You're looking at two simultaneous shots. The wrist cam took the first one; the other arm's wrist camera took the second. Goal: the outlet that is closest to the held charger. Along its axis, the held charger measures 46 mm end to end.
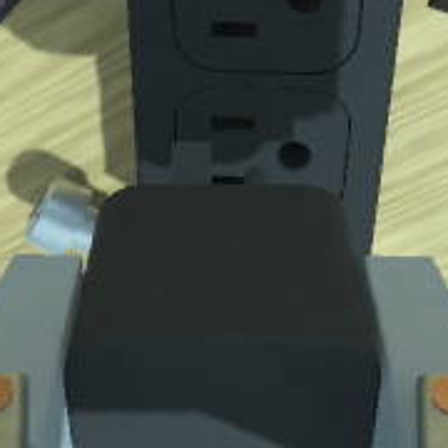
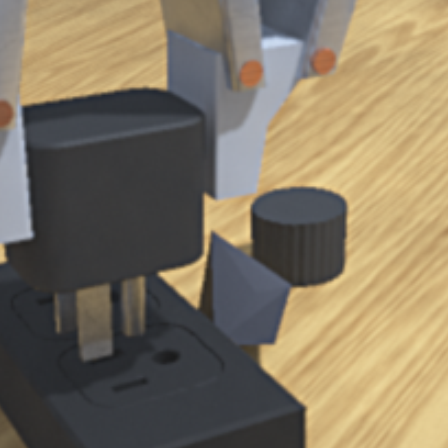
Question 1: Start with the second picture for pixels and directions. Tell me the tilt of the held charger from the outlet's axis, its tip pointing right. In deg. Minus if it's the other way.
-2.4
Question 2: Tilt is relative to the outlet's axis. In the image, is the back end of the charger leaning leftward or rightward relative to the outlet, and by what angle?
Rightward, 2.4°
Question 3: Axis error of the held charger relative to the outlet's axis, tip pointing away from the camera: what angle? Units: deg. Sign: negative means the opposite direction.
-1.4
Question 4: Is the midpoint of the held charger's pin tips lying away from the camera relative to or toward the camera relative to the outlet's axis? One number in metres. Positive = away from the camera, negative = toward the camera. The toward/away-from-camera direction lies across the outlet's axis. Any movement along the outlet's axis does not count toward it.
-0.002
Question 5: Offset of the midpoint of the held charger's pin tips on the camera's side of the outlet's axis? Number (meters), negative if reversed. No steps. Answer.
0.002
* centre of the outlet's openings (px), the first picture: (260, 155)
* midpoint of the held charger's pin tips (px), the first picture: (222, 175)
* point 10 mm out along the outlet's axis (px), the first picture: (260, 190)
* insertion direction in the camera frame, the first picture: [0.05, -0.47, 0.88]
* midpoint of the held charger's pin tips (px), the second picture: (107, 338)
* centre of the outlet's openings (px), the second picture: (139, 363)
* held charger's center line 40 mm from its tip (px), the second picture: (99, 147)
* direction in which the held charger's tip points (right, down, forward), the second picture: [0.04, 0.84, 0.54]
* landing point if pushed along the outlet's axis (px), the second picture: (110, 369)
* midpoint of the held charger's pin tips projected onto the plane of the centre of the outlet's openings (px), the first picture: (224, 150)
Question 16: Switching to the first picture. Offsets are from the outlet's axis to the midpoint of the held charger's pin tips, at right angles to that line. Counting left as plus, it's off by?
6 mm
